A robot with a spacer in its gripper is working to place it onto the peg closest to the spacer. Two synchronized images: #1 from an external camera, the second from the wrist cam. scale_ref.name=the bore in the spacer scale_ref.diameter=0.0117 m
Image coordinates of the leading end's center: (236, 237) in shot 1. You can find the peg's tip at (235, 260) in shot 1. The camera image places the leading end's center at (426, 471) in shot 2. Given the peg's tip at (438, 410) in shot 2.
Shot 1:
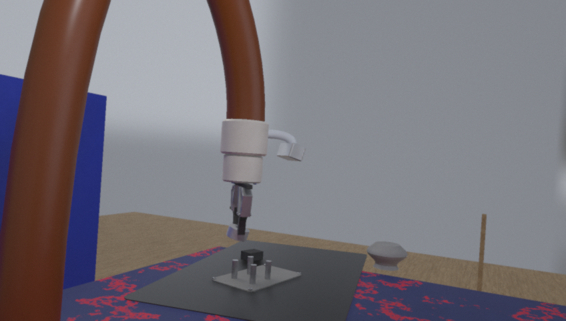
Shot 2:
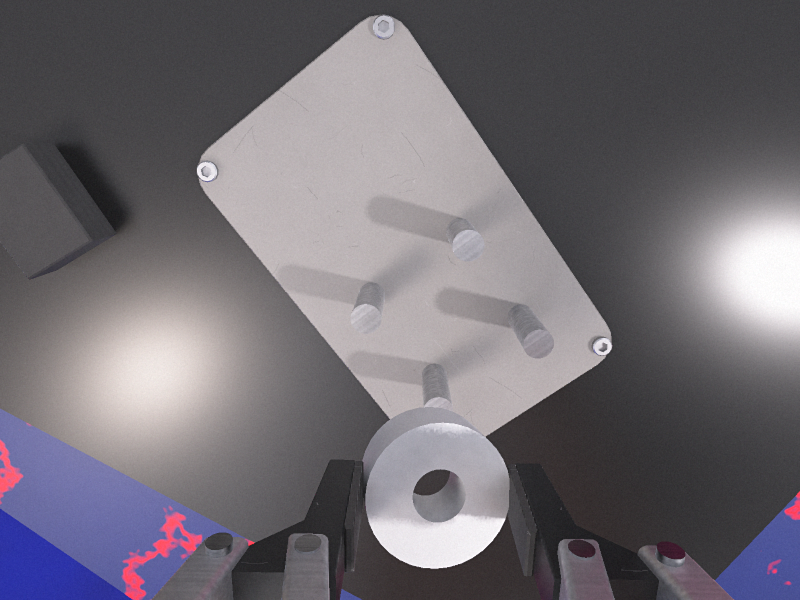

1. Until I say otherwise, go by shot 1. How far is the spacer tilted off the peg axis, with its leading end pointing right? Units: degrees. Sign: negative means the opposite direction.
-14
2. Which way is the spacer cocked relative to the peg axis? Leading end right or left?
left
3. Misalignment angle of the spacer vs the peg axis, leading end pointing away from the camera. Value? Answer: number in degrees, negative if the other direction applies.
6
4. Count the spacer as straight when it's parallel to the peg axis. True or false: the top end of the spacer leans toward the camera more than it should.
True
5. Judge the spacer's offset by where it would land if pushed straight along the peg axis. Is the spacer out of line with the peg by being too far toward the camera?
No
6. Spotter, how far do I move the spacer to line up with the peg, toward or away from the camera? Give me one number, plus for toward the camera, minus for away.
+4.5 mm
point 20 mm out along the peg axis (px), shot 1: (236, 246)
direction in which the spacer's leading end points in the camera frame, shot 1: [-0.32, 0.95, 0.08]
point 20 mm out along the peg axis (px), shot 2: (442, 444)
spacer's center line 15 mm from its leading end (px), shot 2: (439, 495)
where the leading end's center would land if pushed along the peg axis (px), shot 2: (423, 410)
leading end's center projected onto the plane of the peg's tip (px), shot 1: (234, 259)
